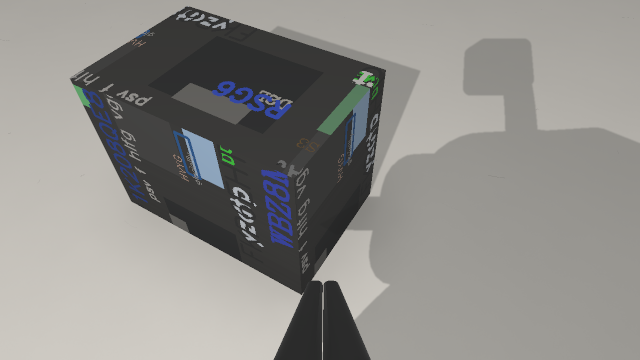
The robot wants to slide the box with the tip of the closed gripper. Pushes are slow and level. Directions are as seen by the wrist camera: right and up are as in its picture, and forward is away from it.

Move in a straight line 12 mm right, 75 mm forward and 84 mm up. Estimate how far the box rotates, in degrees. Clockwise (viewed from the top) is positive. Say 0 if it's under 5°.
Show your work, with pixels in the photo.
The push goes from (323, 298) to (348, 78).
In the photo, it goes mostly up.
The center of mass is at (242, 144). Projected to the push's height, it's at (232, 93).
The push's line passes right of the center of mass.
Pushing up, right of the center of mass, turns it counterclockwise.
Answer: -19

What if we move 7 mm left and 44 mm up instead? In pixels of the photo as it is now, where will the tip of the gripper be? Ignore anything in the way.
(299, 152)

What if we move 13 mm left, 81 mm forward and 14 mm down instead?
(294, 282)
